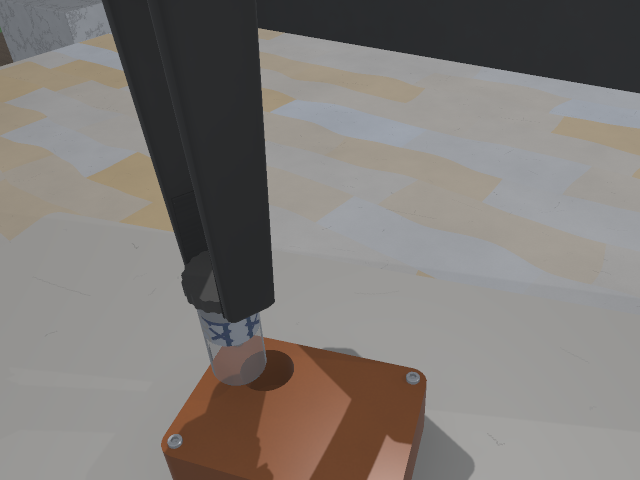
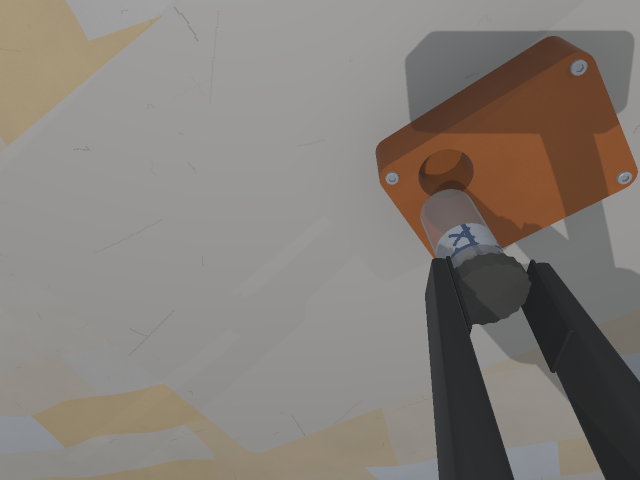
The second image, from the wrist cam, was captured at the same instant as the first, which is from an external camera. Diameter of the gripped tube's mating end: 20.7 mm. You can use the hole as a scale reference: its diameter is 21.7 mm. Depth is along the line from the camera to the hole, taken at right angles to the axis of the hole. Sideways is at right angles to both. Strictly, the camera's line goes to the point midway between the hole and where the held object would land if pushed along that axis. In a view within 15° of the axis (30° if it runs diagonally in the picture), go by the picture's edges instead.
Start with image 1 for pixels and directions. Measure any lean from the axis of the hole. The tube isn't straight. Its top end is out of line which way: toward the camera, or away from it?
toward
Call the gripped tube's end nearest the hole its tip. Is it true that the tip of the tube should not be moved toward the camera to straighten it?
No
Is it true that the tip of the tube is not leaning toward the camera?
Yes
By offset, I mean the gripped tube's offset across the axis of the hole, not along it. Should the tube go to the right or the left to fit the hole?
It should go to the right.
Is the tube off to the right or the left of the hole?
It's off to the left.
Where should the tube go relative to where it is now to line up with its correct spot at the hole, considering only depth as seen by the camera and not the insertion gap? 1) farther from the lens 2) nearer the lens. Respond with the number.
1
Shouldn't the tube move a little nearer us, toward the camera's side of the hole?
No
